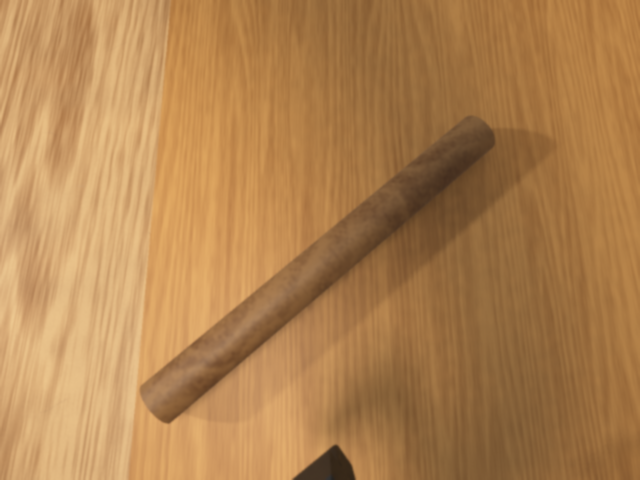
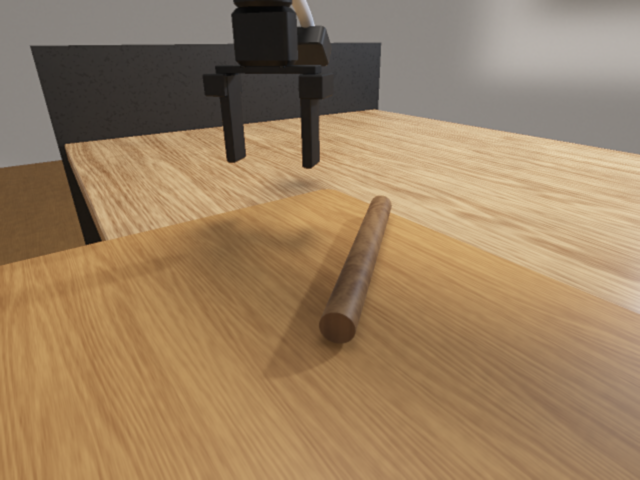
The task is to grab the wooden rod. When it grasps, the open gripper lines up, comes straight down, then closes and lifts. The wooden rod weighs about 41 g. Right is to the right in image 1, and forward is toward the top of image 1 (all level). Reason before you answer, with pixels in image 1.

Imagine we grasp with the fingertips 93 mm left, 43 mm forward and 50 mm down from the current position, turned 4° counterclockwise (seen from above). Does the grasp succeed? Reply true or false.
Open fingertips: (116, 349) and (200, 463)
Their height above the table: 7 mm
Way in: clear.
The fingers overlap it by 13 mm from their tips.
Width at the pads: 20 mm
Once gripped, the pads press on it head-on.
Weight: about 41 g
Center of mass: (329, 257), 97 mm horizontally from the middle of where it's gripped
The pads can hold that.
Answer: true
